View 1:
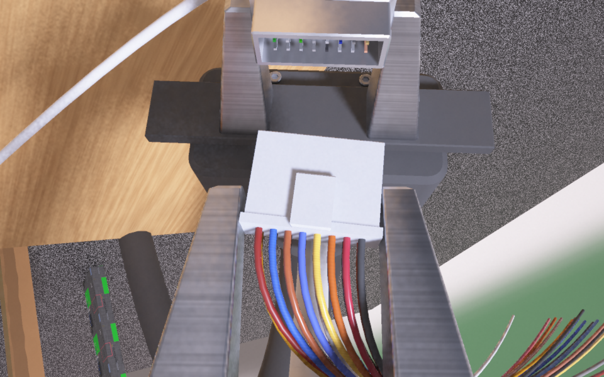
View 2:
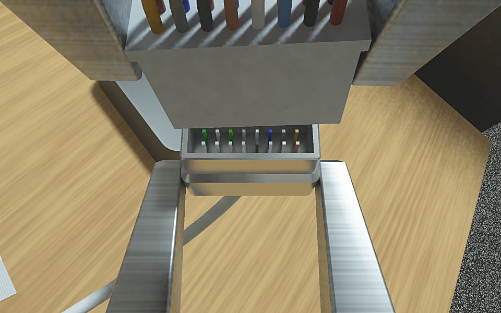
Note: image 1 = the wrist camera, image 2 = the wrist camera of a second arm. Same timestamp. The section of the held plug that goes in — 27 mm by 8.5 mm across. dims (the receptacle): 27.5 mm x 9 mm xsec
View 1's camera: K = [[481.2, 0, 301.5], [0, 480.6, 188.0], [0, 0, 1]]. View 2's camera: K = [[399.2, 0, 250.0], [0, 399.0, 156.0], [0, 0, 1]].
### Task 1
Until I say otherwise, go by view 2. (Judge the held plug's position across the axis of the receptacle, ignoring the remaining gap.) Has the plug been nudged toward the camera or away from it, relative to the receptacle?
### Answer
Toward it
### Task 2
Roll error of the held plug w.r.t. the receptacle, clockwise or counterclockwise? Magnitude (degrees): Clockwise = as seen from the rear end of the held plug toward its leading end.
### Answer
0 deg
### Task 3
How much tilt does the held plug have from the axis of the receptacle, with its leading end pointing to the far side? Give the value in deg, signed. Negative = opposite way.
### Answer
0
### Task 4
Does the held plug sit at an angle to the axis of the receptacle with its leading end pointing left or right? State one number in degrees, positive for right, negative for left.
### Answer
+4
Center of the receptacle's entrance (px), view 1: (320,52)
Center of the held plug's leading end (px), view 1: (320,144)
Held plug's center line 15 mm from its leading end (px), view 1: (313,208)
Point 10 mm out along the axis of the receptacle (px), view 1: (318,89)
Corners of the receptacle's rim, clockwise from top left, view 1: (258,37), (383,41), (378,65), (261,62)
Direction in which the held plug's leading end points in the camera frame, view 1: [0.12, -0.93, 0.35]
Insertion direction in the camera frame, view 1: [0.05, -0.94, 0.35]
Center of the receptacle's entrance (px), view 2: (250,134)
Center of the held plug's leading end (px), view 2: (256,104)
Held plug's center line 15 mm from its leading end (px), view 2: (249,47)
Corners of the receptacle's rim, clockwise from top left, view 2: (189,115), (311,115), (314,152), (186,152)
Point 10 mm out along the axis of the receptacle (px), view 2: (250,112)
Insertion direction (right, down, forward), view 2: [0.00, 0.38, 0.92]
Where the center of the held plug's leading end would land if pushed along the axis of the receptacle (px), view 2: (254,153)
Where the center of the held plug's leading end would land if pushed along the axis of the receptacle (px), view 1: (323,64)
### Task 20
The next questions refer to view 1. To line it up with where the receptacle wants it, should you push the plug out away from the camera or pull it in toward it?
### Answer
Pull in
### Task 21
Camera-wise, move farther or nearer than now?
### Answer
Nearer
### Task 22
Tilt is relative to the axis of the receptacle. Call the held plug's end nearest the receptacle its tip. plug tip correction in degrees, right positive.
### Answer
-4
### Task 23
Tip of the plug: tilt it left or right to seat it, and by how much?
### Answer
Left by 4°
